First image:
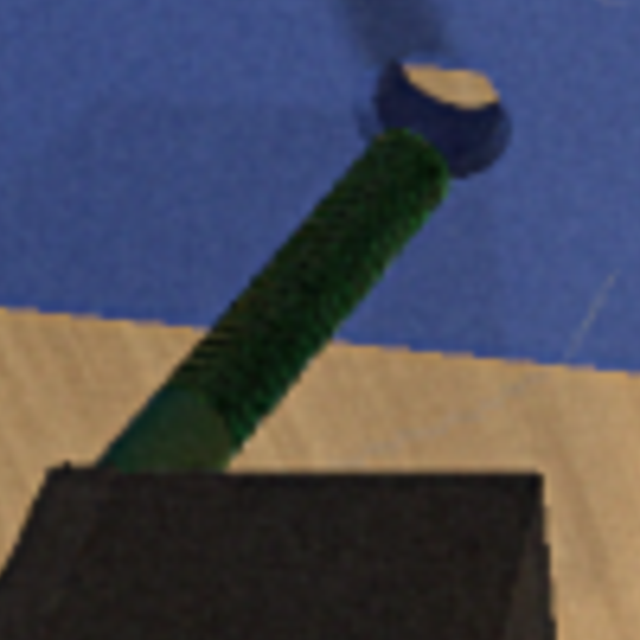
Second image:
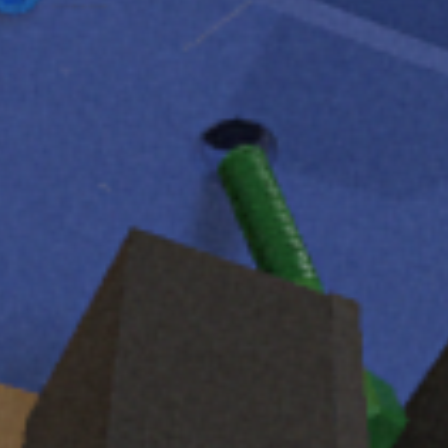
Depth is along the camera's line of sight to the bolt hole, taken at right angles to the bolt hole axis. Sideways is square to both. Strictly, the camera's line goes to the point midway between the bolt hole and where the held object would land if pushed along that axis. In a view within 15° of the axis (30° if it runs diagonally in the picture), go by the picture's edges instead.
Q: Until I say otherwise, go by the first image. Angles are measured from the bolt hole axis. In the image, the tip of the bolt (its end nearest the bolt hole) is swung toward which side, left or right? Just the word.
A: right

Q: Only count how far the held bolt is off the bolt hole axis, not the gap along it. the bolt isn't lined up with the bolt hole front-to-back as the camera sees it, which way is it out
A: back, away from the camera

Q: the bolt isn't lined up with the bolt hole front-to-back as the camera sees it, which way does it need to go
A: forward, toward the camera
